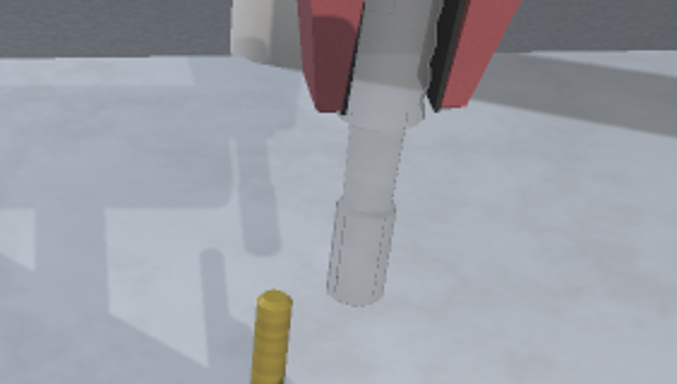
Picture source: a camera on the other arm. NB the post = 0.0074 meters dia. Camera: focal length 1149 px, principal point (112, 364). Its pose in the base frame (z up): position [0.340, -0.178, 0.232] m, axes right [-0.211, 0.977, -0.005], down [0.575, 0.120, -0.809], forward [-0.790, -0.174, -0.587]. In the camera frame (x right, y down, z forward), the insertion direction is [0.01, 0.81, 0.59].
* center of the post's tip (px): (275, 296)
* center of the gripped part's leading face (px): (354, 291)
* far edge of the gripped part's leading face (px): (355, 277)
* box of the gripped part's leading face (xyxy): [326, 276, 382, 306]
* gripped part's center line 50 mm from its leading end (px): (387, 55)
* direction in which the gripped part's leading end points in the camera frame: [0.01, 0.81, 0.59]
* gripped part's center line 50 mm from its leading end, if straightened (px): (387, 55)
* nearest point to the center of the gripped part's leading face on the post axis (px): (276, 285)
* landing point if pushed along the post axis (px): (352, 302)
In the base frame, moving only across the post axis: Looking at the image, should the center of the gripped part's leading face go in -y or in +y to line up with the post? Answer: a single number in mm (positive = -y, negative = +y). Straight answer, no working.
16
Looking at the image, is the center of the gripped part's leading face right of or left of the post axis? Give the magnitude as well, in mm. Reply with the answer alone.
right, 16 mm
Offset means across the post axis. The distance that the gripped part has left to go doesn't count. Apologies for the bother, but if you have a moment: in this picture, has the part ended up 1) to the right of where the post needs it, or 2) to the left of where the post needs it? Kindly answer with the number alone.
1
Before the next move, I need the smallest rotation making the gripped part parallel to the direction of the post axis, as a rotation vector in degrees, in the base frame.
[0, 0, 0]
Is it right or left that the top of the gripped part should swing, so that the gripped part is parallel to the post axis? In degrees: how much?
0°
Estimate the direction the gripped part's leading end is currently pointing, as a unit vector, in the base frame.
[0.00, 0.00, -1.00]
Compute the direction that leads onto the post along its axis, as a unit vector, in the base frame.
[0.00, 0.00, -1.00]
